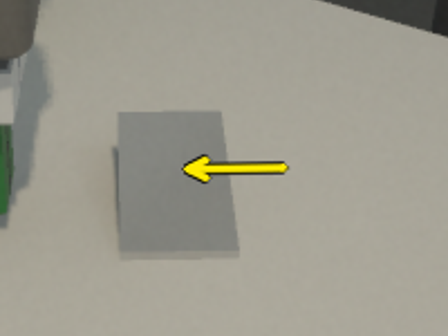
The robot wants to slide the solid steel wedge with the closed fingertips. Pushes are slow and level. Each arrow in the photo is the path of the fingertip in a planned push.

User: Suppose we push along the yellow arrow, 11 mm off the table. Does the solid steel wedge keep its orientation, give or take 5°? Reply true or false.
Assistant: true

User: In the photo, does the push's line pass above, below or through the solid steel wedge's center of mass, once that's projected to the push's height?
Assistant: Through it

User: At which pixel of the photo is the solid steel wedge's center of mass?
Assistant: [172, 178]

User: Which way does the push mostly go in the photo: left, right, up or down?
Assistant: left

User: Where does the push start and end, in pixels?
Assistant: From [283, 167] to [188, 169]
